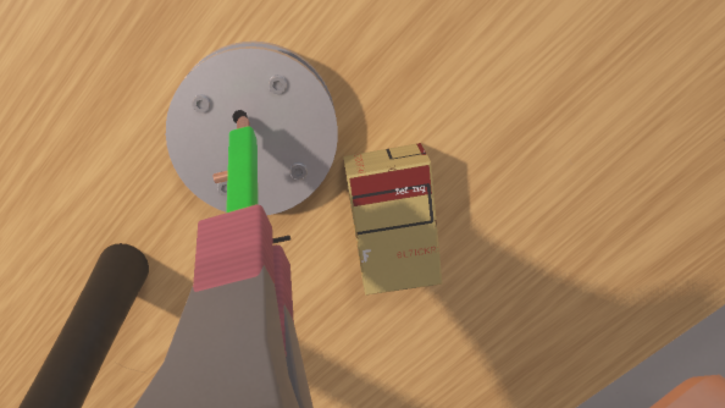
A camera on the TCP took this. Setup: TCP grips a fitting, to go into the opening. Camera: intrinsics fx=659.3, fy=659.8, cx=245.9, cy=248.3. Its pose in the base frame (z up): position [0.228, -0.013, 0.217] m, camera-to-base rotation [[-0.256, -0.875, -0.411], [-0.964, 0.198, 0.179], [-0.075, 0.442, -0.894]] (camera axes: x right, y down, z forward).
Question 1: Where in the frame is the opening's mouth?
[239, 117]
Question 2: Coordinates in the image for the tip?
[243, 118]
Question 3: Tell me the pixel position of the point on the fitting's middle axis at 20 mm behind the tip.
[242, 162]
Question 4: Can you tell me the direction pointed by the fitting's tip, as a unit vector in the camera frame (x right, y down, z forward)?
[0.00, -0.71, 0.70]
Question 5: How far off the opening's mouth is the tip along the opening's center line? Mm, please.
2 mm
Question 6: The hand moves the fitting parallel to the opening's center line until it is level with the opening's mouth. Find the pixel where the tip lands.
[243, 116]
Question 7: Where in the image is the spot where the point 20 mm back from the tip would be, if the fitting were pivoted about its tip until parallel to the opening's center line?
[237, 139]
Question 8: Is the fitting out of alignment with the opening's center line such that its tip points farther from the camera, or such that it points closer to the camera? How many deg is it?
17° closer
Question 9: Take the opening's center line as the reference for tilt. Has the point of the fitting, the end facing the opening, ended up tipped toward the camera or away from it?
Toward the camera
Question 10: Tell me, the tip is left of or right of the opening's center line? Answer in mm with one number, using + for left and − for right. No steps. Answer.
-1
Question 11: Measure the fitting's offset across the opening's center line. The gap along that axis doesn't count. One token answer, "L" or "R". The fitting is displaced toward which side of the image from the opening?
R
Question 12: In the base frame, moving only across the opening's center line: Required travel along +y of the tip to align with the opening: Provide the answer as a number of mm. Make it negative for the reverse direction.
1
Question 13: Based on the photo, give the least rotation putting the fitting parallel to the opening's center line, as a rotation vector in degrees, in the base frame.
[1, 20, 0]
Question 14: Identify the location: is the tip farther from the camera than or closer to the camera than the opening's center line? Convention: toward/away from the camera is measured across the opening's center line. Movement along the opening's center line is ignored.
Closer
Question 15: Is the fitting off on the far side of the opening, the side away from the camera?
No
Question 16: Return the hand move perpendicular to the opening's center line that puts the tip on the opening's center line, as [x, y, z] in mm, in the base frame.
[0.0, 1.2, 0.0]
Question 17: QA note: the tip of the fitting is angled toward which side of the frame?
Left
